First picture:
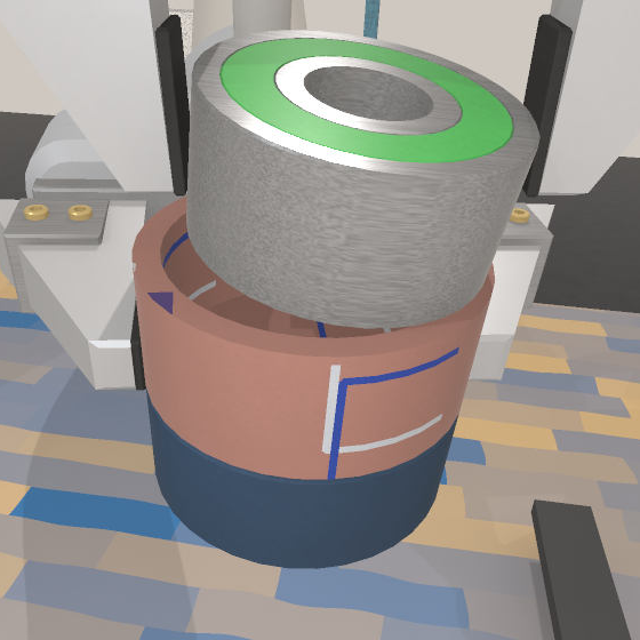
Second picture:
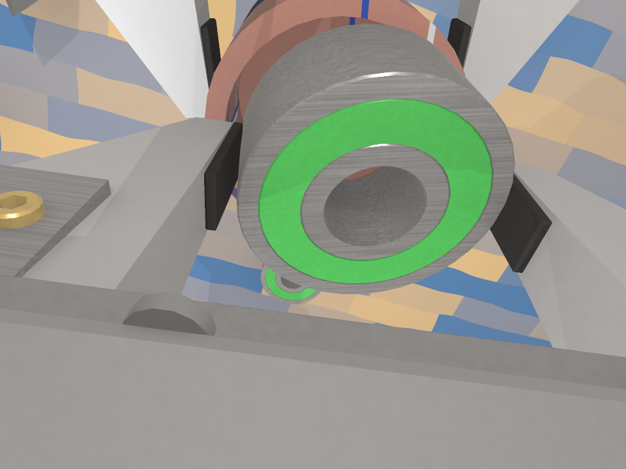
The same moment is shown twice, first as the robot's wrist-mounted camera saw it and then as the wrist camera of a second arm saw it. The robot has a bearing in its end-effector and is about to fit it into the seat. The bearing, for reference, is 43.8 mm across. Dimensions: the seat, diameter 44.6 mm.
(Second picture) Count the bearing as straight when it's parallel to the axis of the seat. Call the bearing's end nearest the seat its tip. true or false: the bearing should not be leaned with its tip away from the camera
false

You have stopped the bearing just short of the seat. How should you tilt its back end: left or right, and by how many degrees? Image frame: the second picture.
Left, 3.7°

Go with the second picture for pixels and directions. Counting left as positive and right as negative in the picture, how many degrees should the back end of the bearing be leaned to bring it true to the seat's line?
3.7°

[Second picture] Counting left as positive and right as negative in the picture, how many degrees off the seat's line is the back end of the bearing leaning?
-3.7°

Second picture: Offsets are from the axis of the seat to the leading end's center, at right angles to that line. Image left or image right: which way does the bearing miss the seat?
Image right

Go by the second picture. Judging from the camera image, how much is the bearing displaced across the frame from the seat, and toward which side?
3 mm toward the right
